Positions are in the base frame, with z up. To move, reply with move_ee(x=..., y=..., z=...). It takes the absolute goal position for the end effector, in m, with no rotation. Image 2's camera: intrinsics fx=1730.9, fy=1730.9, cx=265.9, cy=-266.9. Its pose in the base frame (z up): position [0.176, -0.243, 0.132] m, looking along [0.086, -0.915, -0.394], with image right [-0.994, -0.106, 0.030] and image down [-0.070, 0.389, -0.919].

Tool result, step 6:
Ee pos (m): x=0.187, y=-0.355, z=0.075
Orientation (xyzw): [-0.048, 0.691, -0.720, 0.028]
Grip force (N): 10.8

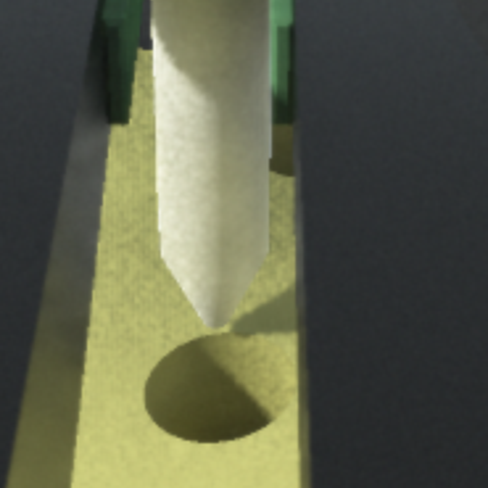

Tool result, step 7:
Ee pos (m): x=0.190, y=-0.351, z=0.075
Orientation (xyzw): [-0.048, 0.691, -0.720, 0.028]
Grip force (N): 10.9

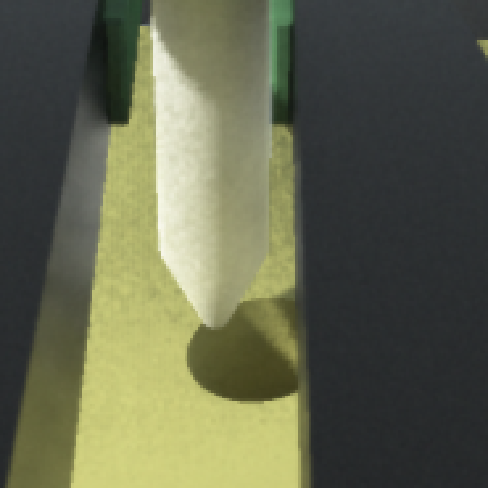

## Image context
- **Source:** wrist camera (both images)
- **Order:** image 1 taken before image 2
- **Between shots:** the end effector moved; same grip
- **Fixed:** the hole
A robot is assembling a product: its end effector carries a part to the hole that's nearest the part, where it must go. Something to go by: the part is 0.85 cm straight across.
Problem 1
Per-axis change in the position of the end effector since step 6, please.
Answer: x=0.003, y=0.004, z=0.000
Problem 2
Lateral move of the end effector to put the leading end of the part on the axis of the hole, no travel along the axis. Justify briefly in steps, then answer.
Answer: Now at x=0.190, y=-0.351, z=0.075
Move by x=-0.004, y=0.001, z=0.001
x: 0.190 - 0.004 = 0.186
y: -0.351 + 0.001 = -0.350
z: 0.075 + 0.001 = 0.076
=> move_ee(x=0.186, y=-0.350, z=0.076)
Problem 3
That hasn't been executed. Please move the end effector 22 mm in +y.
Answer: move_ee(x=0.190, y=-0.329, z=0.075)
